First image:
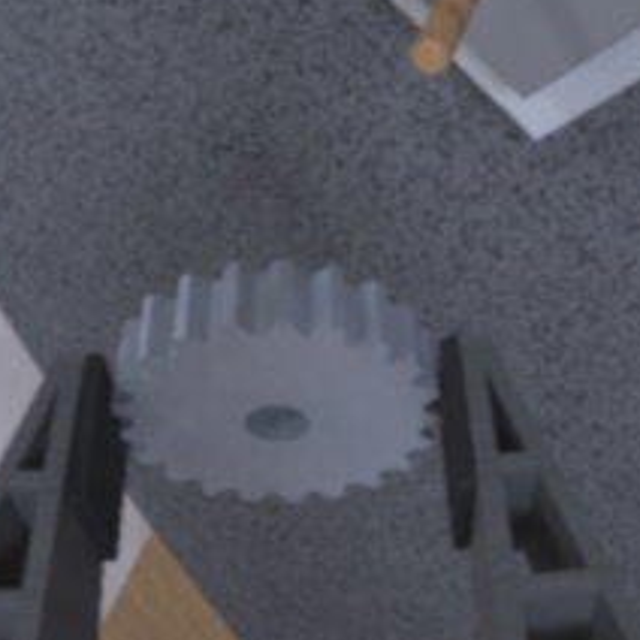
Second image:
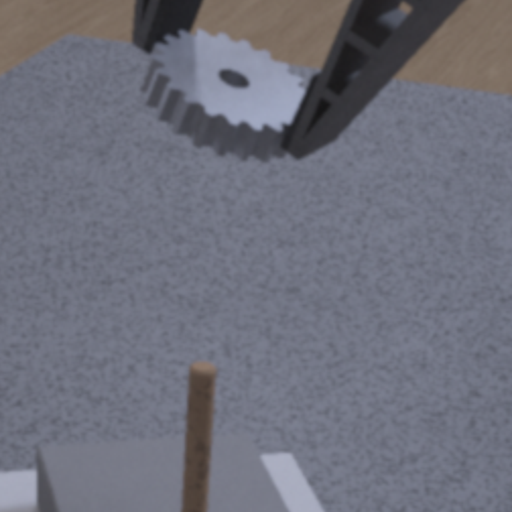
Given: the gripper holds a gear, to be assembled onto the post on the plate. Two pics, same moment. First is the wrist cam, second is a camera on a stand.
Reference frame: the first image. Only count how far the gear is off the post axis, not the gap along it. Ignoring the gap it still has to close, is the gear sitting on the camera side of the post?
Yes
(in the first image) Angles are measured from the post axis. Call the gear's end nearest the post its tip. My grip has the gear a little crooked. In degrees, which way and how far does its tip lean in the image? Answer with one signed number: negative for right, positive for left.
20°
